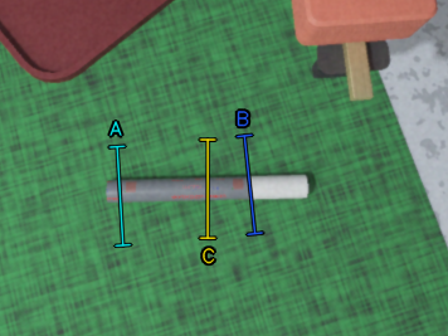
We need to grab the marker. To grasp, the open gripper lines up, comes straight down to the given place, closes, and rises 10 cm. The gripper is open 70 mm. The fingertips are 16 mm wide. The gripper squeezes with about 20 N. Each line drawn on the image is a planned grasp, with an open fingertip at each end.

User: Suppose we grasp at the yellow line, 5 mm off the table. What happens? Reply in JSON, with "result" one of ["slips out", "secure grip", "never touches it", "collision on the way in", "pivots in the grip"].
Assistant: {"result": "secure grip"}
